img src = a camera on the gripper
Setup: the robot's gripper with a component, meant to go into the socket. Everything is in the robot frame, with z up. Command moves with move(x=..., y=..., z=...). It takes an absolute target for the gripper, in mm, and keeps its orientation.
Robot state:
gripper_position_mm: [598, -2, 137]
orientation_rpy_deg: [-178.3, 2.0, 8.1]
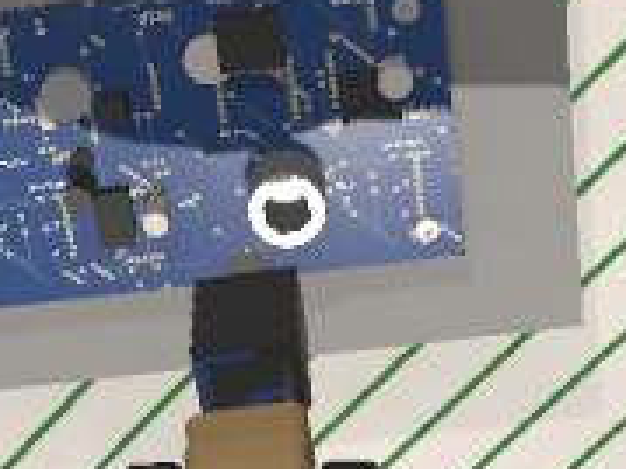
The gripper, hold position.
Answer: move(x=598, y=-2, z=137)
